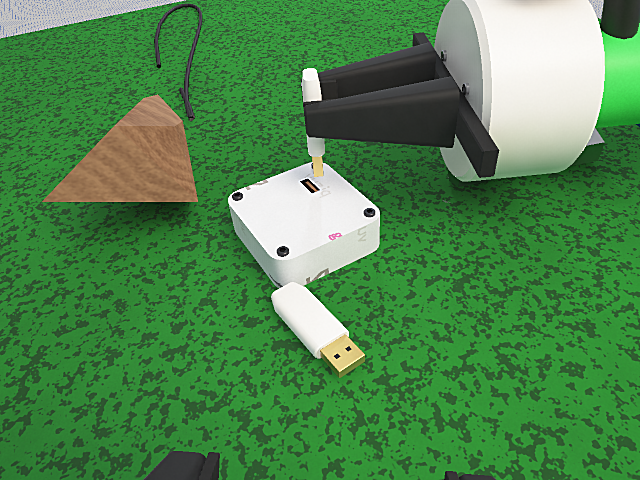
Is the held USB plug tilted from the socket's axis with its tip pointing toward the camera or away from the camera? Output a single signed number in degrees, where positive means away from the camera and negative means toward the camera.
0
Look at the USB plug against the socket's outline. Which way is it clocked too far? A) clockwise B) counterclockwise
A
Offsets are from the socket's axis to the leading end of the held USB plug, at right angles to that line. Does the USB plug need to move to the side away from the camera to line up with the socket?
No
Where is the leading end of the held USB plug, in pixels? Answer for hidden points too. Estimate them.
(318, 169)
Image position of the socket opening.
(309, 185)
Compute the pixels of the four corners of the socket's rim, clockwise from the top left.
(299, 181), (307, 178), (320, 190), (311, 193)
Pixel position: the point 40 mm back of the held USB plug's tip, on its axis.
(311, 90)
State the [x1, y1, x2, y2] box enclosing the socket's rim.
[299, 178, 320, 193]
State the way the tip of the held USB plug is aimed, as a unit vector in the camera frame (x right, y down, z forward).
[0.07, 0.75, 0.66]
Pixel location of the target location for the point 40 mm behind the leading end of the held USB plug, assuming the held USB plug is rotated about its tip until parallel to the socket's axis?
(311, 90)
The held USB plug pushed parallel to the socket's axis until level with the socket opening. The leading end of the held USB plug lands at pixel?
(319, 182)
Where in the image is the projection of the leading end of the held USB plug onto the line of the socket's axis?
(308, 172)
